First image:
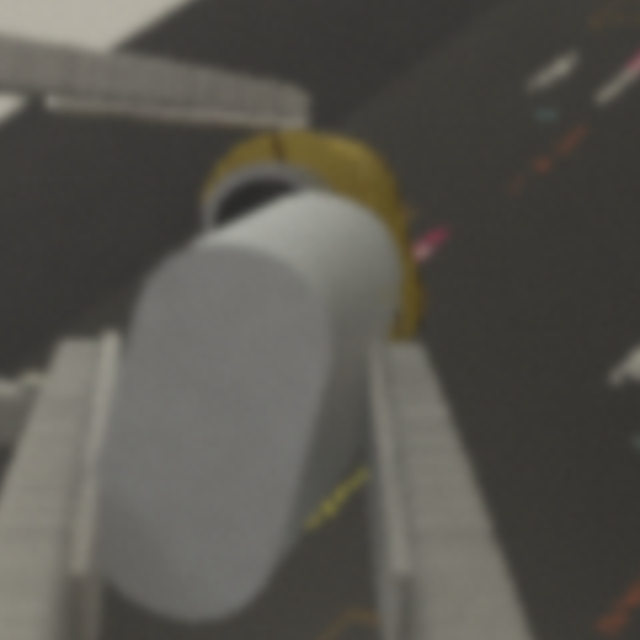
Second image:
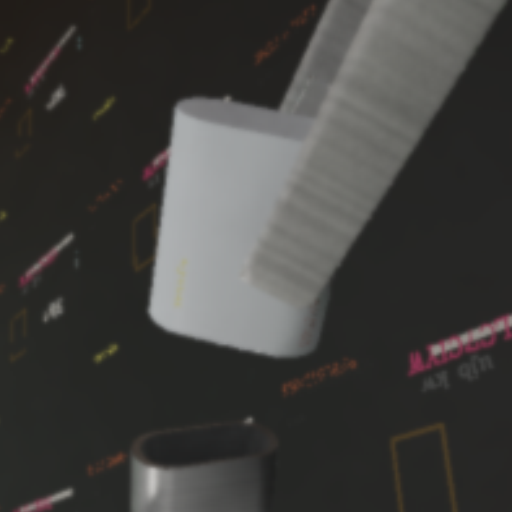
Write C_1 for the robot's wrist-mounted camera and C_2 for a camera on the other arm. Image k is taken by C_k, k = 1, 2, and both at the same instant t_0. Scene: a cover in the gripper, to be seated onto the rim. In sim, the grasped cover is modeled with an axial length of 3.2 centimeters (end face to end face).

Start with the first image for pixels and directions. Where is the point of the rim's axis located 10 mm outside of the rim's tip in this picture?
(262, 289)

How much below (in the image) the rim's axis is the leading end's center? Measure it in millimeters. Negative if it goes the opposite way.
4

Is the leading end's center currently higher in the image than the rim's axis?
no

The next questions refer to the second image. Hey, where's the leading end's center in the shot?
(233, 324)

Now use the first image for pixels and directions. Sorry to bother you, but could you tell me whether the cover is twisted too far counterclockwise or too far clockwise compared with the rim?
Clockwise

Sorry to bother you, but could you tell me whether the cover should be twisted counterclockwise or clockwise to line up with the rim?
Counterclockwise

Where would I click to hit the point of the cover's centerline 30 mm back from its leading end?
(214, 422)

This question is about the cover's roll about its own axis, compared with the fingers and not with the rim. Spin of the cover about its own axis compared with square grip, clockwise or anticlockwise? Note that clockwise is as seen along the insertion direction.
clockwise

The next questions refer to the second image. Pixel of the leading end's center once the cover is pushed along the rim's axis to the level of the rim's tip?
(227, 429)

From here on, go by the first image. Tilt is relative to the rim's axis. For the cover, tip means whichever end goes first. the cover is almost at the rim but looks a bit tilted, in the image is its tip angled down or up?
its tip is angled up.

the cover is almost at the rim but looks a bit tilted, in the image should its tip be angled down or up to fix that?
its tip should be angled down.

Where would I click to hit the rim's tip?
(276, 283)

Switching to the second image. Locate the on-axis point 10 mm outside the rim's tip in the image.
(208, 389)

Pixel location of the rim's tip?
(205, 443)

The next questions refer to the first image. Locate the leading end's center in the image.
(301, 343)

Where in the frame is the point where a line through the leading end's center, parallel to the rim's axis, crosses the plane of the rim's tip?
(323, 325)

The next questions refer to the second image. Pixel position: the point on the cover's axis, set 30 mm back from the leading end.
(268, 138)

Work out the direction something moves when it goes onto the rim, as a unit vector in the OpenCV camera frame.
[-0.04, 0.91, 0.42]

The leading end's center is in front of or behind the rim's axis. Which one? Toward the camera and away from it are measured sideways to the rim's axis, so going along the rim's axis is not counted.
behind
